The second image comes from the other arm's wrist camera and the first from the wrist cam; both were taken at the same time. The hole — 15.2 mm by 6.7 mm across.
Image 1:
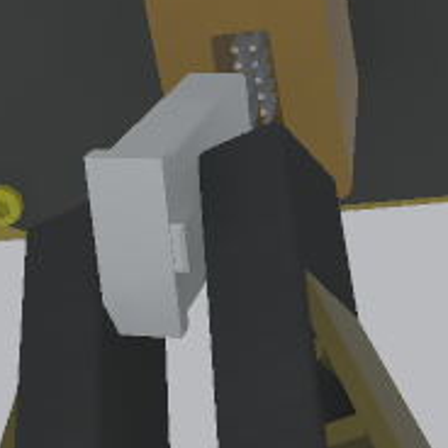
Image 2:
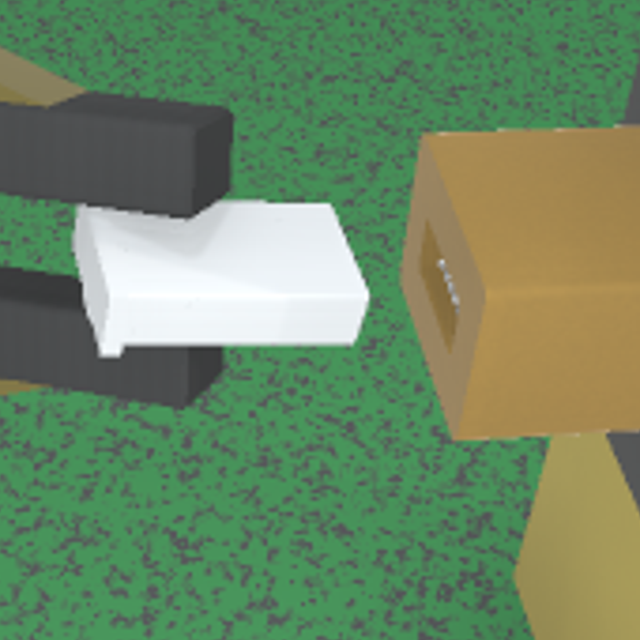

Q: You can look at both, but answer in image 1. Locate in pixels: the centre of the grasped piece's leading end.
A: [222, 140]
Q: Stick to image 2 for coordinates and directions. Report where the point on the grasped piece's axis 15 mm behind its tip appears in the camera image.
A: [203, 271]
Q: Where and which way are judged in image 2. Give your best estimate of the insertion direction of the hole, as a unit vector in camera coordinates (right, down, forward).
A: [0.99, -0.07, 0.13]
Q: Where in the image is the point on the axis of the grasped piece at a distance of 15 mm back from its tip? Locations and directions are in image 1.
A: [176, 196]
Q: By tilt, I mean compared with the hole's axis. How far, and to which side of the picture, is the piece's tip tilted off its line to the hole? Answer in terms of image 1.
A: 10° to the right
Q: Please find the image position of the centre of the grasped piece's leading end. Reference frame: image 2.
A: [343, 272]
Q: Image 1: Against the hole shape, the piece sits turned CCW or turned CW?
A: CW
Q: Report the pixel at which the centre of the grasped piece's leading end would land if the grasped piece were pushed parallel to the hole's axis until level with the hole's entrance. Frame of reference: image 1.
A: [234, 100]
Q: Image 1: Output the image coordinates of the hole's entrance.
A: [249, 94]
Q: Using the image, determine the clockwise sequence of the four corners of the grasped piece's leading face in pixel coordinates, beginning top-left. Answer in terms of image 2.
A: [331, 201], [372, 296], [355, 346], [317, 251]
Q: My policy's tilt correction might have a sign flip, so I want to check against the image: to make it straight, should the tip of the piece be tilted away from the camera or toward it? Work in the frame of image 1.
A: The tip should be tilted toward the camera.
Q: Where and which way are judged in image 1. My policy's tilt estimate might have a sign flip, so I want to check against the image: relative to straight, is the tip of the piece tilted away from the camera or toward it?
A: The tip is tilted away from the camera.
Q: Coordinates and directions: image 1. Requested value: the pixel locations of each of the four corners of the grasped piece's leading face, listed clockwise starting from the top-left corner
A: [186, 72], [245, 72], [258, 206], [201, 205]
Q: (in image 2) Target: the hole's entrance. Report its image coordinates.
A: [438, 285]
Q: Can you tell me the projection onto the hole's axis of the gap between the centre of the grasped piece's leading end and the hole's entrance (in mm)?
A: 10.2
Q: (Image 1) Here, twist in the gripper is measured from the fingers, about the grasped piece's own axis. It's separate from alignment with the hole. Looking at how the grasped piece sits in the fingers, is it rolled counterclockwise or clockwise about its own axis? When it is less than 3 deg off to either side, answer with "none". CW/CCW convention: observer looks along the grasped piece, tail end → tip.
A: clockwise
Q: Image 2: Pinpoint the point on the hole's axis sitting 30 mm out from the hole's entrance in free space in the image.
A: [151, 299]
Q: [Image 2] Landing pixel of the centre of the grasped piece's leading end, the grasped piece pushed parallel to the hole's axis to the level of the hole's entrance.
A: [439, 268]
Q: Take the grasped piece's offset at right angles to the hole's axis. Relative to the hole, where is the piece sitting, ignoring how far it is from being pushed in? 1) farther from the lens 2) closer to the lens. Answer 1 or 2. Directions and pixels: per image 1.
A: 1
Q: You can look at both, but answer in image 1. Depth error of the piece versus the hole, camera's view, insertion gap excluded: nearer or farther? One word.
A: farther
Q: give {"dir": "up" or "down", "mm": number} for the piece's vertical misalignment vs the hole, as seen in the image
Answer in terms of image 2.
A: {"dir": "up", "mm": 1.7}
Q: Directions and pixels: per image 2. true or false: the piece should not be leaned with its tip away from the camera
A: true
